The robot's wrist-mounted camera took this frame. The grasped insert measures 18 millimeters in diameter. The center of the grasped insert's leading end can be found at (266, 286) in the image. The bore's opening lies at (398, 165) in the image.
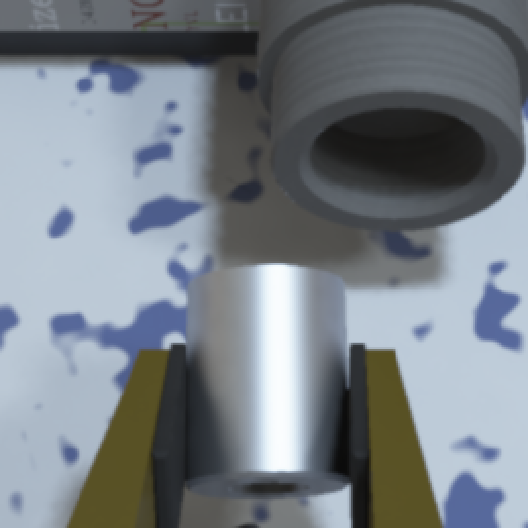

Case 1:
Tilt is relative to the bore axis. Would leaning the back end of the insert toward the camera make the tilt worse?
No
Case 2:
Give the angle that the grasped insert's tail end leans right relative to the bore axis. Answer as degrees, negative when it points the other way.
1.4
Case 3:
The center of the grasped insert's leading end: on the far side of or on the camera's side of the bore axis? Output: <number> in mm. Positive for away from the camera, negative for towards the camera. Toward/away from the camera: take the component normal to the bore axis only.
-4.7
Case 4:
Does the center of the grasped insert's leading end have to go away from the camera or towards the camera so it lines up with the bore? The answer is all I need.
away
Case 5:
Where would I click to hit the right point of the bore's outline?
(486, 165)
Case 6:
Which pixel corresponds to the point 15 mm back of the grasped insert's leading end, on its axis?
(267, 420)
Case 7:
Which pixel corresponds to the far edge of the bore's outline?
(395, 213)
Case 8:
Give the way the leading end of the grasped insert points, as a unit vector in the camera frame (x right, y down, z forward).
[-0.03, -0.91, 0.41]
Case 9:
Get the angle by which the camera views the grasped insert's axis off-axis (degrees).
75.0
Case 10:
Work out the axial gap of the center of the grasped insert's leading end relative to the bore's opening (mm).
19.6
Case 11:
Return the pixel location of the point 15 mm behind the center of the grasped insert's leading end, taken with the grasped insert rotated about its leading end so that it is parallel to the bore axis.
(262, 410)
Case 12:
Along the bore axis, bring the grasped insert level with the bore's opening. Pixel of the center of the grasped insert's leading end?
(270, 144)
